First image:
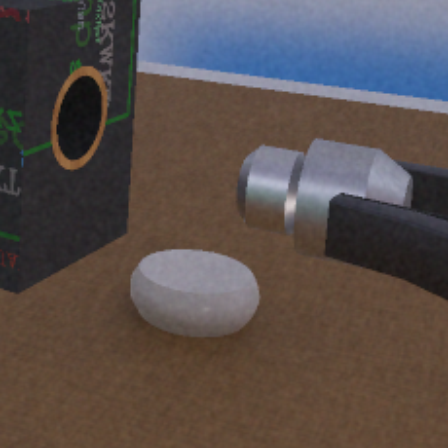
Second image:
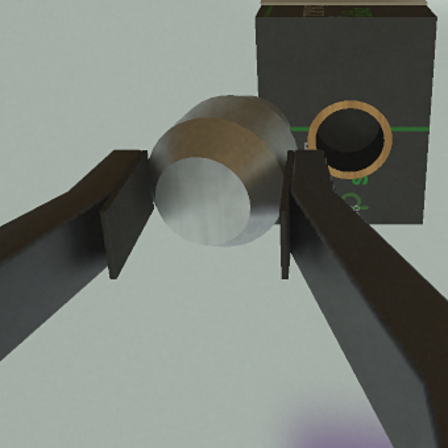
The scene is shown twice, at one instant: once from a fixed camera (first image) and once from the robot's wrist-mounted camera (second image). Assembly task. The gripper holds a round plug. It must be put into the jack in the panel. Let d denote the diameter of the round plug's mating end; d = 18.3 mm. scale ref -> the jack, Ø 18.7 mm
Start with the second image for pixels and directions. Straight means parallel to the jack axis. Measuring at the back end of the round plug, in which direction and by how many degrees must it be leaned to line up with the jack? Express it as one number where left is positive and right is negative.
-8°
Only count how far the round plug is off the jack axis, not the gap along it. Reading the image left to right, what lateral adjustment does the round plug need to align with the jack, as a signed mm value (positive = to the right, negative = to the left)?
+23 mm
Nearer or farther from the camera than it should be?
nearer
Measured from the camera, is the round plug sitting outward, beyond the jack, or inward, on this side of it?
Inward
